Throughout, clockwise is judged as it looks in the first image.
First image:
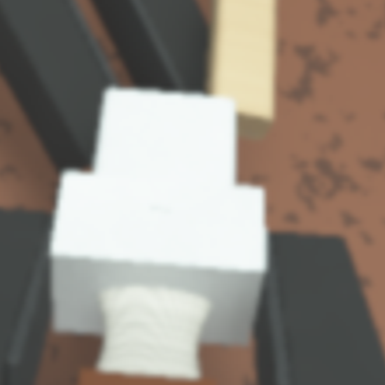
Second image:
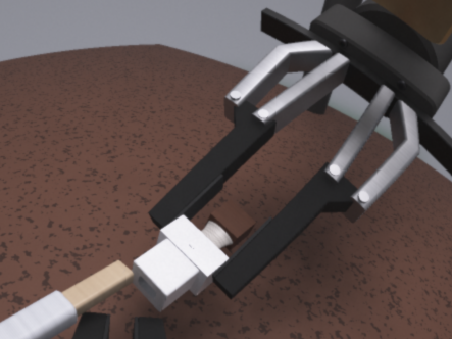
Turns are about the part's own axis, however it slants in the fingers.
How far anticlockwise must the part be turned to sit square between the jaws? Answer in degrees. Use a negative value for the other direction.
0
